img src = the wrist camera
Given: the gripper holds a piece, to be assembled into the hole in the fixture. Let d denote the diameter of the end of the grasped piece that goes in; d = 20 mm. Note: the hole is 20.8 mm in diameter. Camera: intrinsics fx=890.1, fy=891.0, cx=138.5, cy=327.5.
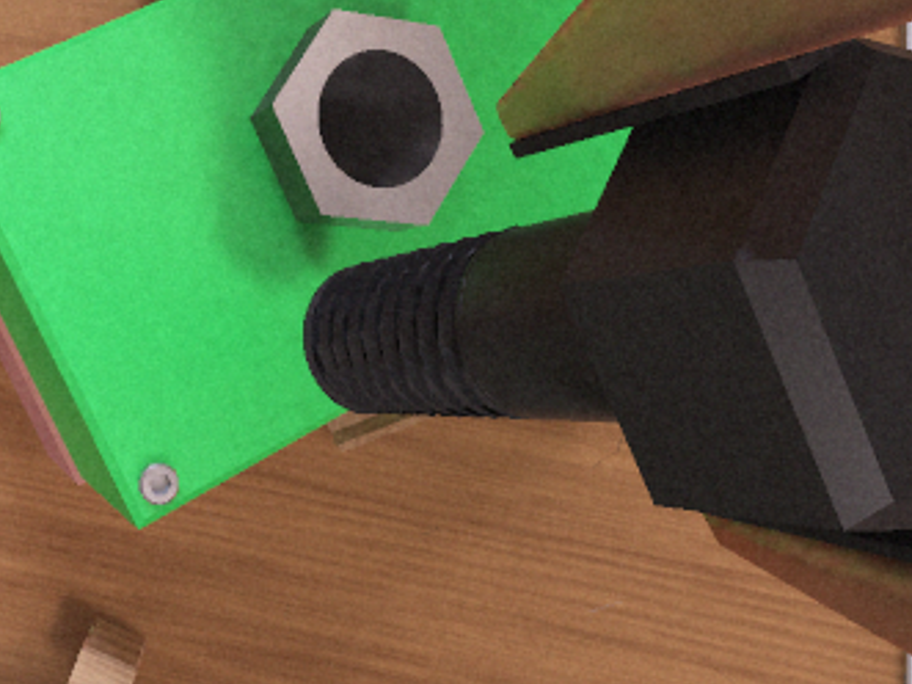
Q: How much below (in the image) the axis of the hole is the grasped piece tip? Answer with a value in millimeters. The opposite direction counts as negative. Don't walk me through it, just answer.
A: 29
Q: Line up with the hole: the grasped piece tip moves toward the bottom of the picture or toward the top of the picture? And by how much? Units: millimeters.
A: up, 29 mm
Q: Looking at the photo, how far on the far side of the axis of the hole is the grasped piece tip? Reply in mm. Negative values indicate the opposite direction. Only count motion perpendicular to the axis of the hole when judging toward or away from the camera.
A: -18
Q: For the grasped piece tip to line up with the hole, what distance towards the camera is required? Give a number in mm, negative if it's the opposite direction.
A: -18
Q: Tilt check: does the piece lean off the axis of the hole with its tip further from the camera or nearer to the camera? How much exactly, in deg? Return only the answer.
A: nearer, 7 degrees
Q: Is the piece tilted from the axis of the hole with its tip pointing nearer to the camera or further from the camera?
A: nearer
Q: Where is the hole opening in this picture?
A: (381, 118)
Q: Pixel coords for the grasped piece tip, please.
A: (364, 338)
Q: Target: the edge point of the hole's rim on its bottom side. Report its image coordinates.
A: (395, 186)
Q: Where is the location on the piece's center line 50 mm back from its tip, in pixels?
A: (738, 303)
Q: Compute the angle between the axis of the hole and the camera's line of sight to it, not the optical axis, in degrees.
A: 32 degrees
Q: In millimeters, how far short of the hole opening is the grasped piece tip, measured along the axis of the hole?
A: 15 mm
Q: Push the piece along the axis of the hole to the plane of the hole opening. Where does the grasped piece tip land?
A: (314, 337)
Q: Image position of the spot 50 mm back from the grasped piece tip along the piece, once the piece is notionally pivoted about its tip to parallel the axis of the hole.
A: (683, 346)
